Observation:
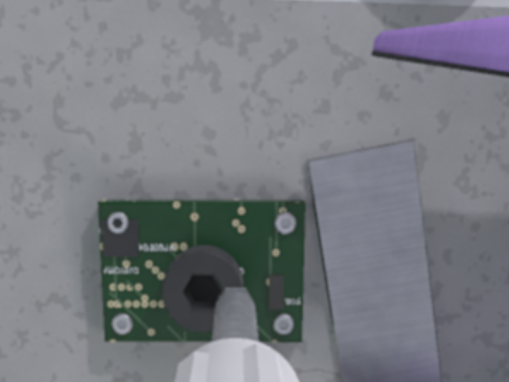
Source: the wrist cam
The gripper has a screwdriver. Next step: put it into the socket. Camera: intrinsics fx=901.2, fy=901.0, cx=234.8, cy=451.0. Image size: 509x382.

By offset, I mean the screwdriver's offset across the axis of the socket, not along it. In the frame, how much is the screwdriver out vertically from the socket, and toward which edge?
1 mm, toward the bottom edge
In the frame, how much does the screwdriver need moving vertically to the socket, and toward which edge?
1 mm, toward the top edge
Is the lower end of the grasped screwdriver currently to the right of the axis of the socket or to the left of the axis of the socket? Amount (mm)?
9 mm right
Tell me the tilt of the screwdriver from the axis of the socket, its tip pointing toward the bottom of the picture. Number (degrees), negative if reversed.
-0.5
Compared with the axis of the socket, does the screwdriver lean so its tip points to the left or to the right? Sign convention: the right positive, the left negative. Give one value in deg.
-0.8
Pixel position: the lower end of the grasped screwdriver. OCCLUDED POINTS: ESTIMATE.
(235, 303)
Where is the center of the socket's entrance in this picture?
(202, 292)
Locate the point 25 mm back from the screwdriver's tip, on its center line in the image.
(235, 325)
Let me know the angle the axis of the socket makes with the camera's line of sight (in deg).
10.4
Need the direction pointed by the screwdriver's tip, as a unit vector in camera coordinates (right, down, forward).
[0.00, -0.35, 0.94]
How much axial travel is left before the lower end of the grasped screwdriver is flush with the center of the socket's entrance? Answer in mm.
Hard to tell when looking along the axis: roughly 0 to 18 mm. A look from the side would settle it.
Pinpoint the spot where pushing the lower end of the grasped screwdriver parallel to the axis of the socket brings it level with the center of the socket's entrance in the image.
(235, 297)
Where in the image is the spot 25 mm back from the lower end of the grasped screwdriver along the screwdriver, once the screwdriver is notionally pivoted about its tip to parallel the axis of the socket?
(233, 324)
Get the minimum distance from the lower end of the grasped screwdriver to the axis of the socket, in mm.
9
